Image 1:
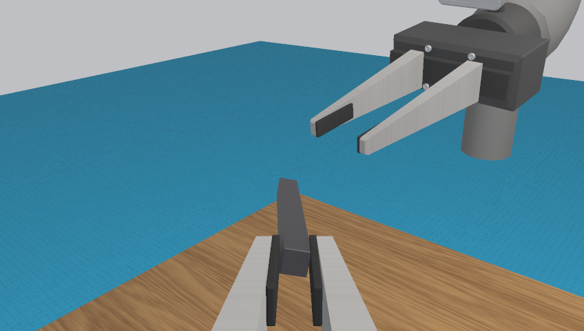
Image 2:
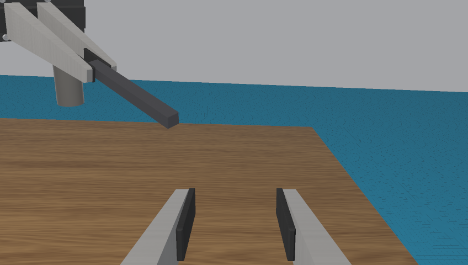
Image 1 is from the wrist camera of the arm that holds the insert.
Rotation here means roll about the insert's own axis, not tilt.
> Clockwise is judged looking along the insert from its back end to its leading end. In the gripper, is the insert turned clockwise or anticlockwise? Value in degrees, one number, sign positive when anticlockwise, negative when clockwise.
-10
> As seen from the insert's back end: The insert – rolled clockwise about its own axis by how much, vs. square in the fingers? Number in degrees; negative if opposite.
10
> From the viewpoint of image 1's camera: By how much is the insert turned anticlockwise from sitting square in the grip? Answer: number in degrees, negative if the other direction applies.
-10
